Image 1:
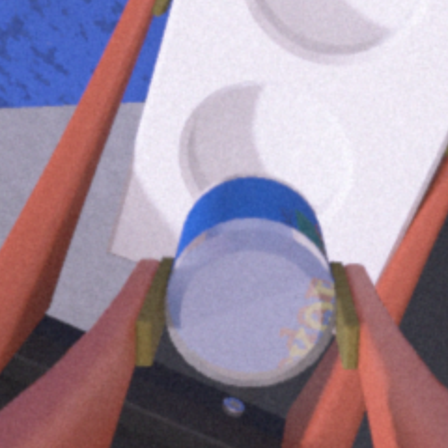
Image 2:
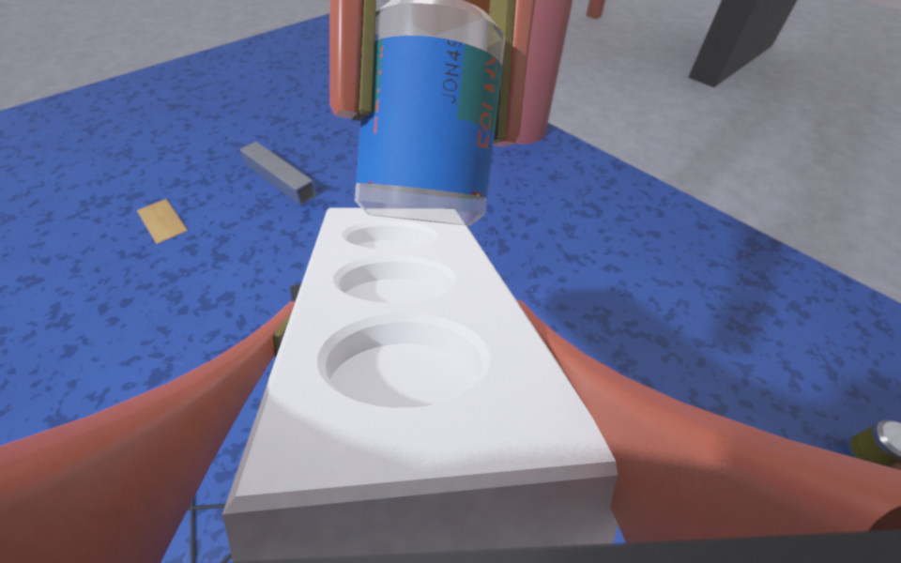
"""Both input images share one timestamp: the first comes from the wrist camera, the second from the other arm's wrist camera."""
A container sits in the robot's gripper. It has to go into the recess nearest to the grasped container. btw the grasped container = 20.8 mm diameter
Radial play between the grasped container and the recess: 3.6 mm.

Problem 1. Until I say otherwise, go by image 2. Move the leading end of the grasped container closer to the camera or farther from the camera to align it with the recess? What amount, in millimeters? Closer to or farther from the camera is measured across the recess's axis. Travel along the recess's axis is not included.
Closer, 0.8 mm
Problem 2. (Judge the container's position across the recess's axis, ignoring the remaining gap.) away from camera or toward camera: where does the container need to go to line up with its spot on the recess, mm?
toward camera, 0.8 mm
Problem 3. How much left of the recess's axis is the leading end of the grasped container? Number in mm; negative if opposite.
-2.1
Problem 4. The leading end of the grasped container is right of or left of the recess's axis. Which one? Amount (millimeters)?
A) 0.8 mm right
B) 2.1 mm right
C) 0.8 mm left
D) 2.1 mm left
B
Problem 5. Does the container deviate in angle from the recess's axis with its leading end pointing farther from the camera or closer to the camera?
Closer
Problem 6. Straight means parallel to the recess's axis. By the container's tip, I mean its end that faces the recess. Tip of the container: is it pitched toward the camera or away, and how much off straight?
Toward, 15°
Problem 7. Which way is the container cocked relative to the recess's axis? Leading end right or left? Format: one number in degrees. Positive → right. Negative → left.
-5
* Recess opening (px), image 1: x=264, y=164
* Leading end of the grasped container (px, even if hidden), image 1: x=252, y=235
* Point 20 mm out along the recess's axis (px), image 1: x=243, y=219
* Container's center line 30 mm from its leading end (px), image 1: x=251, y=316
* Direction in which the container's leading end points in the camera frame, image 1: [-0.06, -0.33, 0.94]
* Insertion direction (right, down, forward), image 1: [0.12, -0.50, 0.86]
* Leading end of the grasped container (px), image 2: x=419, y=220
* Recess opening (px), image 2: x=405, y=352
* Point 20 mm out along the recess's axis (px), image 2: x=406, y=247
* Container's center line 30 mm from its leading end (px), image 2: x=438, y=22
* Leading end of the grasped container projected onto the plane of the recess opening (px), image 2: x=416, y=350
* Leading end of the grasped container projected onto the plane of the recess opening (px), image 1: x=277, y=165
